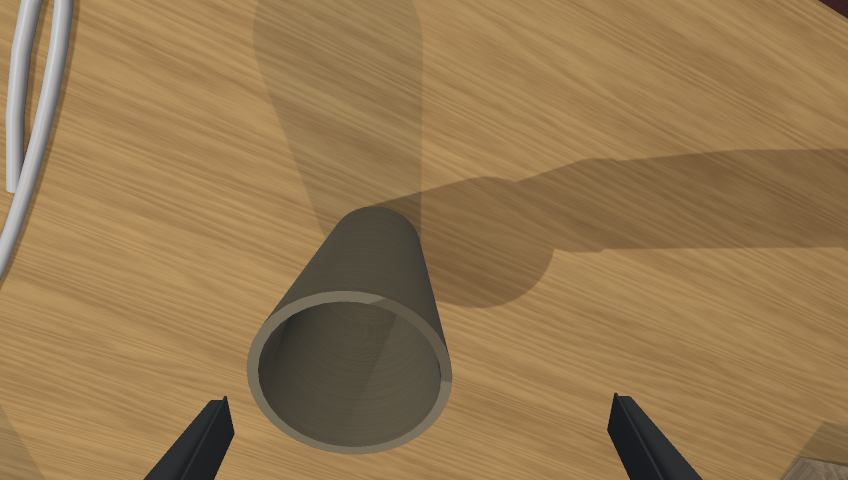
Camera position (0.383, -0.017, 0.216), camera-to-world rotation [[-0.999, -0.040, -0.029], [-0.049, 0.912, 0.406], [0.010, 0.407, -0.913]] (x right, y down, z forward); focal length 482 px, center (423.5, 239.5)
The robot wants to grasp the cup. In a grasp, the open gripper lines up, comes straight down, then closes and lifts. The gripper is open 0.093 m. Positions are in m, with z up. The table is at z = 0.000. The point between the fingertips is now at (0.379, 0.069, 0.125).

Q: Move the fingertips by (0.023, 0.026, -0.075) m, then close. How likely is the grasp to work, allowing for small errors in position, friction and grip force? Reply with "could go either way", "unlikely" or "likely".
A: likely

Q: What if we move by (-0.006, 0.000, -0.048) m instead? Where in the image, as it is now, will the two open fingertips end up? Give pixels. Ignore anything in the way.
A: (298, 310) and (575, 308)

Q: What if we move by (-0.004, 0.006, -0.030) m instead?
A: (279, 357) and (583, 355)

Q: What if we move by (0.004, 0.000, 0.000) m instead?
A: (216, 414) and (595, 411)

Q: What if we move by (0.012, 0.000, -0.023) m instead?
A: (217, 354) and (539, 351)
